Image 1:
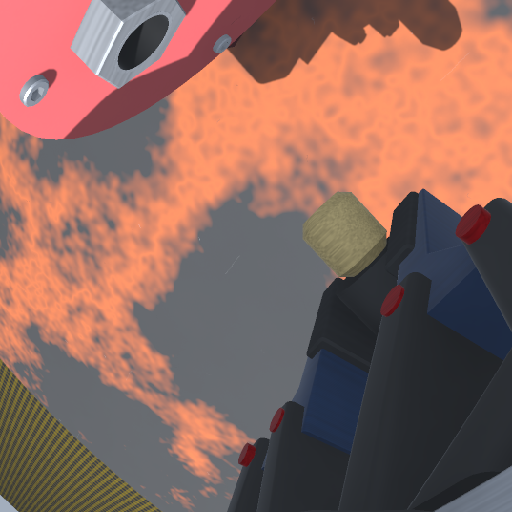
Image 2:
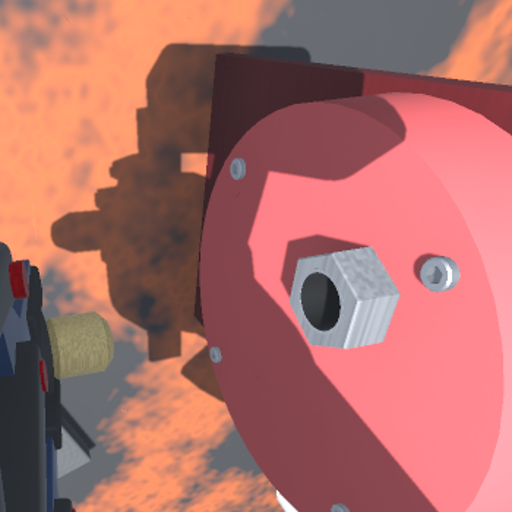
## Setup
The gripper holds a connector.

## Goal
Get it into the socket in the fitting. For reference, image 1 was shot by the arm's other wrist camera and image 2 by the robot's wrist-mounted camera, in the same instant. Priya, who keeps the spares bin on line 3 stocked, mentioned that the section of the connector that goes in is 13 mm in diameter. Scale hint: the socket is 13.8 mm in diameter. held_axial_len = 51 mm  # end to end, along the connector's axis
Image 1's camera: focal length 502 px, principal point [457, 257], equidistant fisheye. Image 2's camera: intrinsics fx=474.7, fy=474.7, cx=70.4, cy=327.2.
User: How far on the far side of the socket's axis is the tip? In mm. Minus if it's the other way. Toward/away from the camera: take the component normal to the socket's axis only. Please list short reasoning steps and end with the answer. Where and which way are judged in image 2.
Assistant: Image 2: tip at [106, 340], socket at [319, 301]
Image 1: tip at [320, 207], socket at [143, 42]
Let g be the gap along the axis, d the offset away from image 2's camera, and s the offset downward in image 2
s ≈ -0.1 mm
In image 2 it looks 41.6 mm out along the axis: 0.82 g + 0.57 d = 41.6
In image 1 it looks 0.3 mm across the axis (down is positive): -0.91 d - 0.41 s = 0.3
Solving: g = 50.9 mm, d = -0.3 mm
Final answer: -0.3

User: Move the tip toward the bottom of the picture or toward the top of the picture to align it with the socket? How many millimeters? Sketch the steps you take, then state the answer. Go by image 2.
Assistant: Tip at [106, 340], socket at [319, 301]
Gap along the axis ≈ 51.0 mm
Pushed straight in, it lands at [320, 301]
Its miss has a component of 0.3 px toward the top of the picture
Scale that way ≈ 4.33 px/mm
Offset = 0.3 / 4.33 = 0.1 mm
Final answer: down, 0.1 mm

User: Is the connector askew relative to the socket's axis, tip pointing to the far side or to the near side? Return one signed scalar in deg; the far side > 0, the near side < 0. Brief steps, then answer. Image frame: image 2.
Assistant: If it were straight, the connector would be seen about 79° from end-on
It's seen about 73° from end-on
Its back end leans 79 - 73 = 6° to the near side, so its tip points to the far side
Final answer: 6
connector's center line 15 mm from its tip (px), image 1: [372, 264]
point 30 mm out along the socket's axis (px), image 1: [242, 135]
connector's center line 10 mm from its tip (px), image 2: [62, 347]
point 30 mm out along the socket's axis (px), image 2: [197, 323]
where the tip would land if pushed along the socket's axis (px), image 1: [142, 43]
